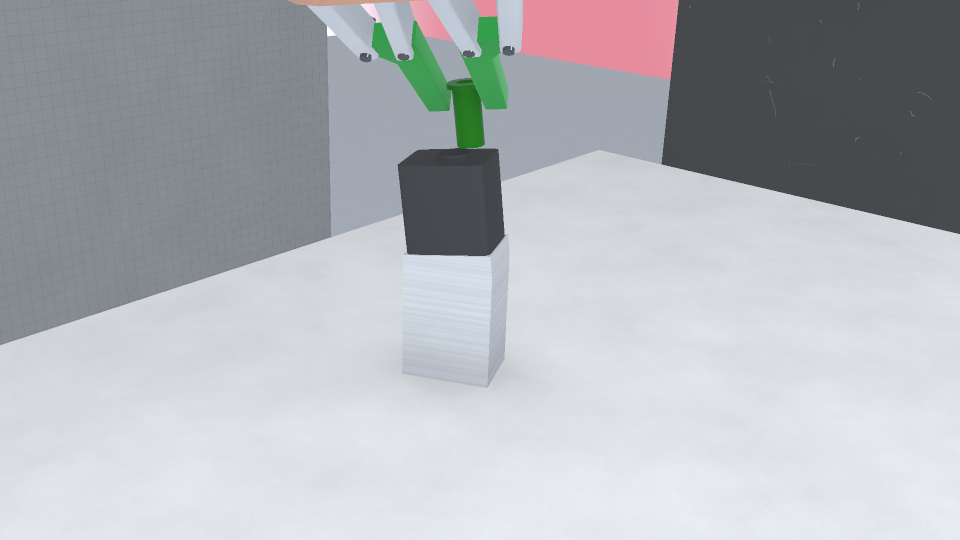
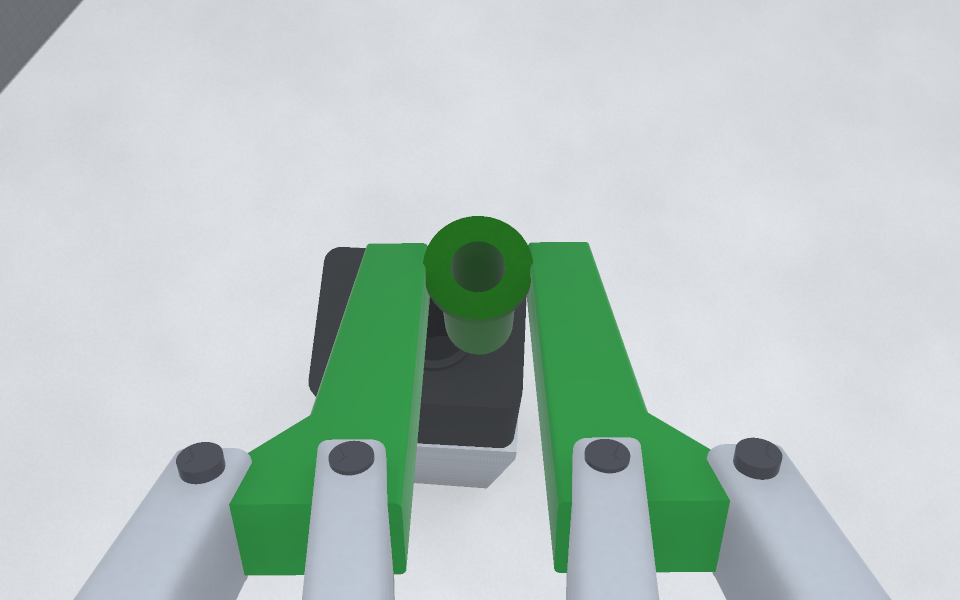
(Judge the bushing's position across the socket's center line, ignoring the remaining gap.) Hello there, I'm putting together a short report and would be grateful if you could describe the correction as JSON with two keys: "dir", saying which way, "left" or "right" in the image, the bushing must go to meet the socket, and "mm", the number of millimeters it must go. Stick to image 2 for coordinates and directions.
{"dir": "left", "mm": 8}
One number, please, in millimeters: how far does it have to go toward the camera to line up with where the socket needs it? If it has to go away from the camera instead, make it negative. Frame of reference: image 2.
-1 mm
